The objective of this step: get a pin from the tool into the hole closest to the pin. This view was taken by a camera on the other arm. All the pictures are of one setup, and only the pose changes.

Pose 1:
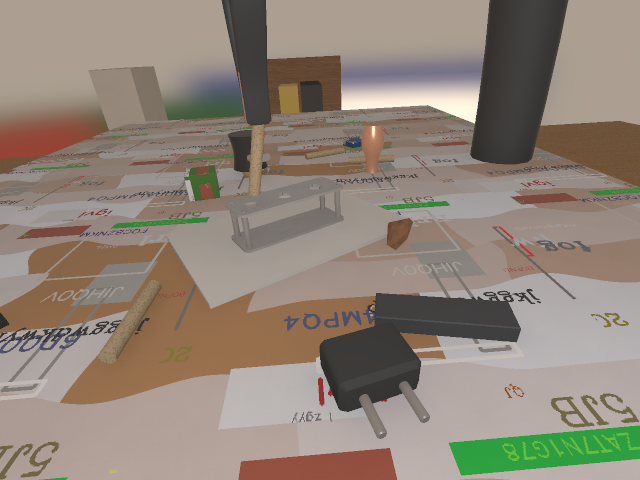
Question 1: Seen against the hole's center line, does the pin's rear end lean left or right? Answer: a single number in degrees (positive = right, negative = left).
12

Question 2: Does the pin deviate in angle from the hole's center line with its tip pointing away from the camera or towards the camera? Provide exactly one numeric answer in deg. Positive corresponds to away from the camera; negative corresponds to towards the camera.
-1

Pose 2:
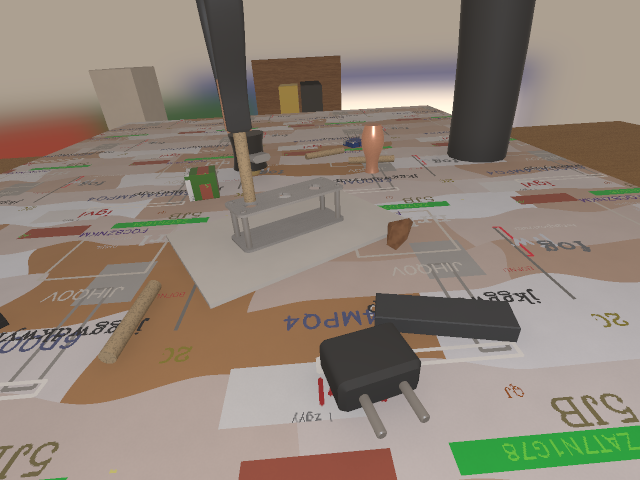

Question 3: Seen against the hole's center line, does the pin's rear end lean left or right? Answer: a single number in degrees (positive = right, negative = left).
0

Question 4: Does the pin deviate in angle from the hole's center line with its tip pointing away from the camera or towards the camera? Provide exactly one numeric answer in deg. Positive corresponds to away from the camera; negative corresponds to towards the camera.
0

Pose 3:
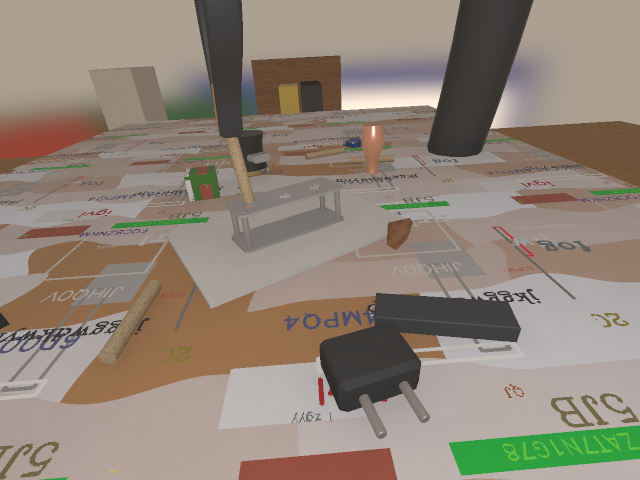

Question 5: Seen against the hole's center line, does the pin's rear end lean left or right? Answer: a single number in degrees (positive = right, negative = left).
-6

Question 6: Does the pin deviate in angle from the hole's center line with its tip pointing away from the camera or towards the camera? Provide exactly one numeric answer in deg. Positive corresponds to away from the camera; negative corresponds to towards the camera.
-17

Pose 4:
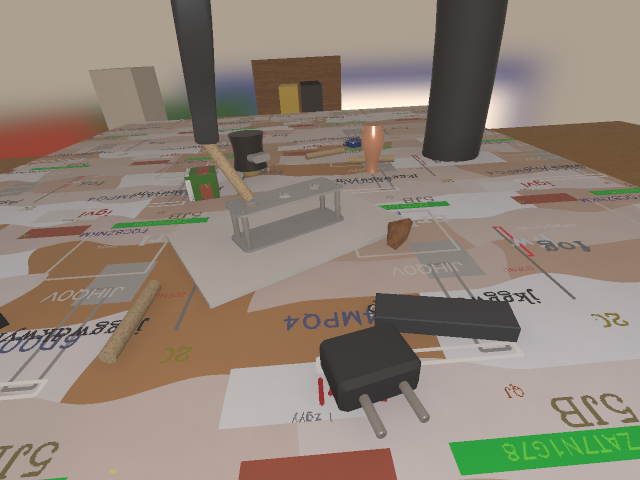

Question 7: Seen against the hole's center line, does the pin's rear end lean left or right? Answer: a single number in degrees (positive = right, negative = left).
-28

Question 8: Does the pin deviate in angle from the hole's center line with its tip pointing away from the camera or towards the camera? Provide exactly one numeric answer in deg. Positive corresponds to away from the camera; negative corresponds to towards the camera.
-20

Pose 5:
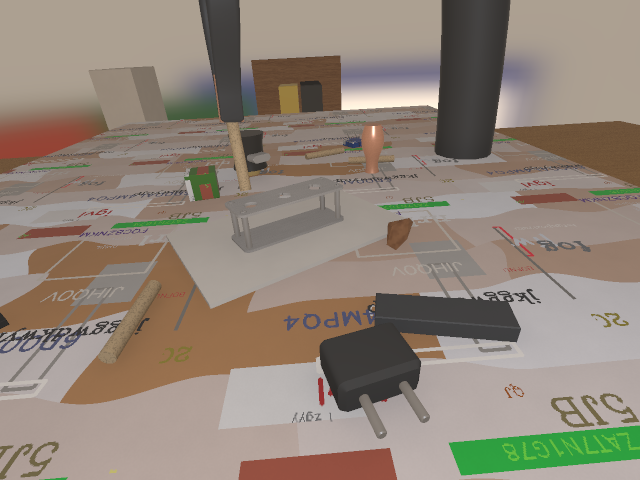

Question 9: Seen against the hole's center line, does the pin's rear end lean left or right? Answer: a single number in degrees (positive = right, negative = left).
-2

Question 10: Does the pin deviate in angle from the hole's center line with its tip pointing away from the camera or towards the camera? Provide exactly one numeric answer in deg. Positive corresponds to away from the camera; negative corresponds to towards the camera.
-19

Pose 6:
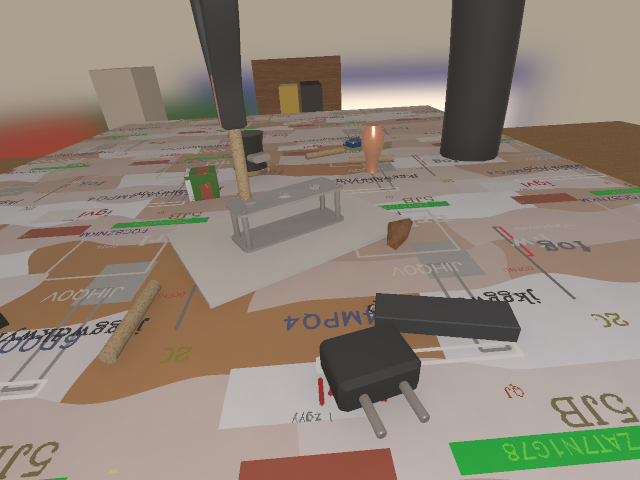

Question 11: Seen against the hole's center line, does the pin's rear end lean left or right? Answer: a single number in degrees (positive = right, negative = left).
0

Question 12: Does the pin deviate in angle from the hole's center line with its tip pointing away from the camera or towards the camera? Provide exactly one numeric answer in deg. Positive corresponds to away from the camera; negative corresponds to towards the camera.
0

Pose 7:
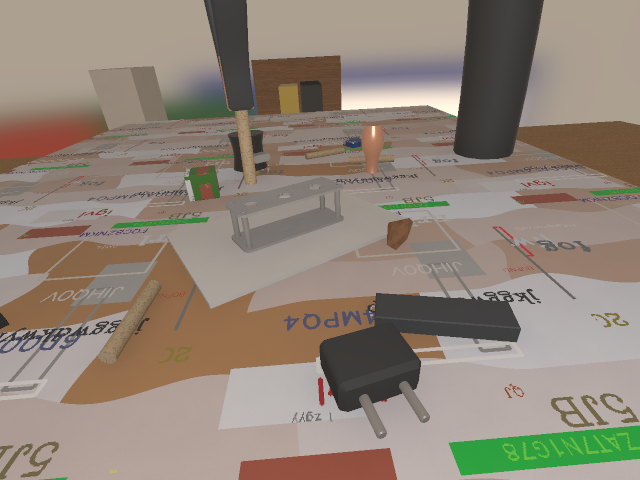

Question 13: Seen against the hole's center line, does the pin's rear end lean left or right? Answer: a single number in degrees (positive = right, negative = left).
1

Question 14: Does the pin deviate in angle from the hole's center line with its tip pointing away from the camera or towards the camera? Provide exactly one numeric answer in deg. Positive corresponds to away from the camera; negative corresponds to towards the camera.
-5

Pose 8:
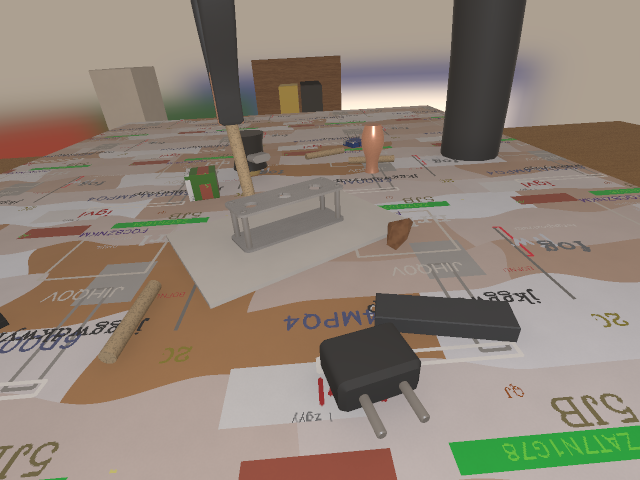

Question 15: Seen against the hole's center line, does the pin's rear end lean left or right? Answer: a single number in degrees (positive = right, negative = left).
-5

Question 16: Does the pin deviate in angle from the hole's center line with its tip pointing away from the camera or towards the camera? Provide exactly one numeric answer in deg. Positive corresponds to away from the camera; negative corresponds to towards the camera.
-10
